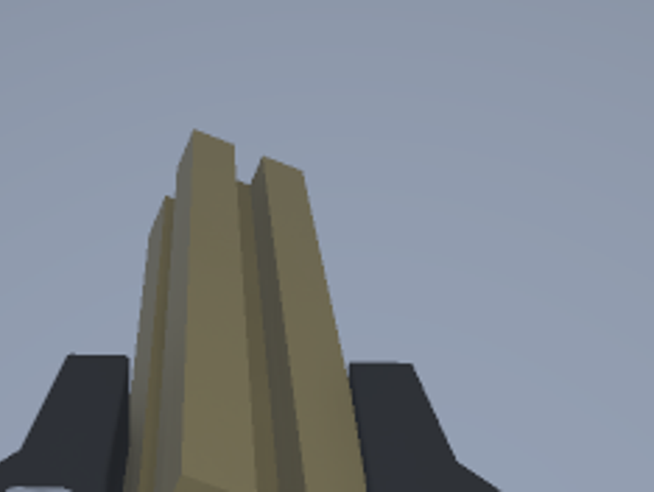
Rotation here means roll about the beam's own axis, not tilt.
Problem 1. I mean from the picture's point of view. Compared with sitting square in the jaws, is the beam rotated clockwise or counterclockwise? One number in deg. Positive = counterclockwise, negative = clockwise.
-22
